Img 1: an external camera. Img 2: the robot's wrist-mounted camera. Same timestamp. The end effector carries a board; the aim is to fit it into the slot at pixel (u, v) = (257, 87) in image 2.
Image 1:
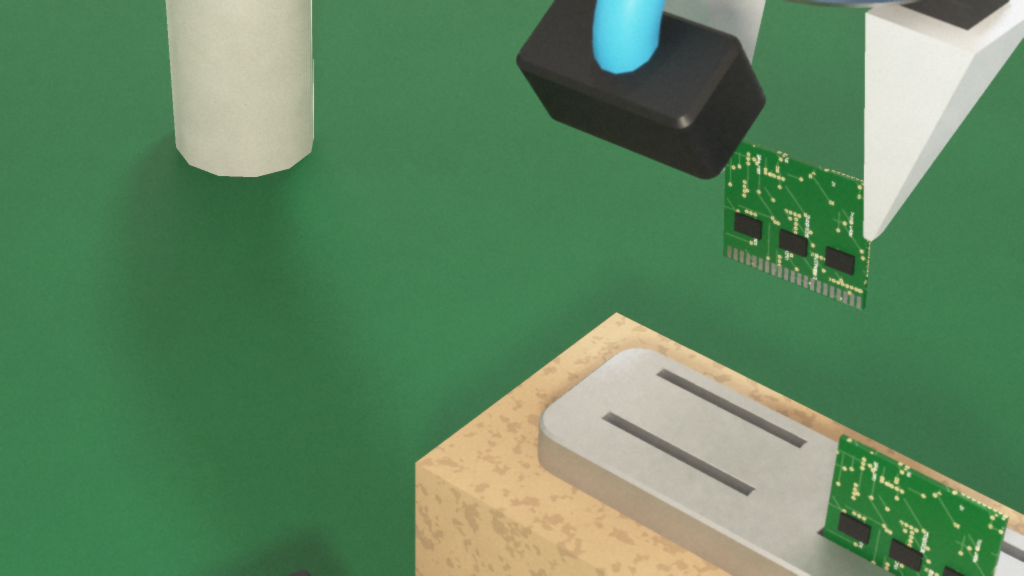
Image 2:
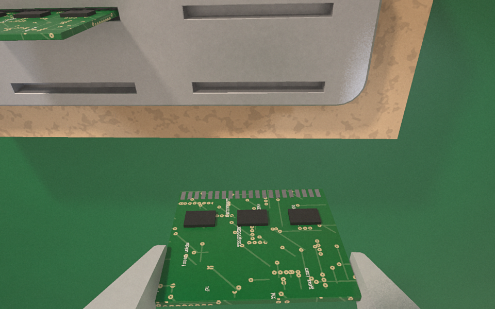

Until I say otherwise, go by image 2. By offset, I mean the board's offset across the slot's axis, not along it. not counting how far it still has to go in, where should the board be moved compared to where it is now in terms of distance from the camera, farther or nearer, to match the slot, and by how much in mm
nearer, 22.3 mm
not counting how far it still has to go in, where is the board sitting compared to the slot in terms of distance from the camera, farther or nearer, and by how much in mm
farther, 22.3 mm
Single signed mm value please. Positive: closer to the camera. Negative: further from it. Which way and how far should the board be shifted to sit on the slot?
22.3
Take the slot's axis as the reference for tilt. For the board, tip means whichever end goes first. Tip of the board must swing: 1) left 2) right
2
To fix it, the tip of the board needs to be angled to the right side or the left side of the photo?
It needs to be angled to the right side.
